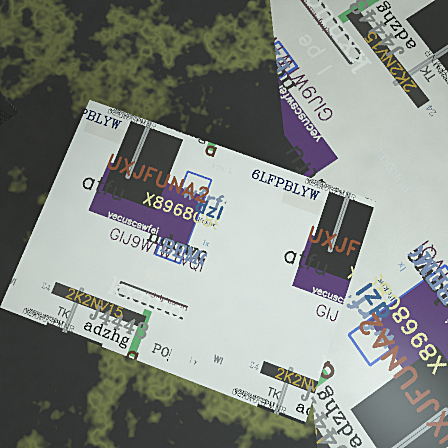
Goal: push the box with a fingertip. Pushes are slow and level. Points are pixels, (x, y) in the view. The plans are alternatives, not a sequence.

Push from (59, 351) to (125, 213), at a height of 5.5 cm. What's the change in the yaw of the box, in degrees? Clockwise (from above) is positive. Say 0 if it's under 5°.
36

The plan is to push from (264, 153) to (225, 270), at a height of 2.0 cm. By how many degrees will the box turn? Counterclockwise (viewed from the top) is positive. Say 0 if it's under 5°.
-33

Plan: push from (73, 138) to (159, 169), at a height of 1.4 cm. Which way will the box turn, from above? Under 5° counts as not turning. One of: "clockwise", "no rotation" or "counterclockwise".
clockwise
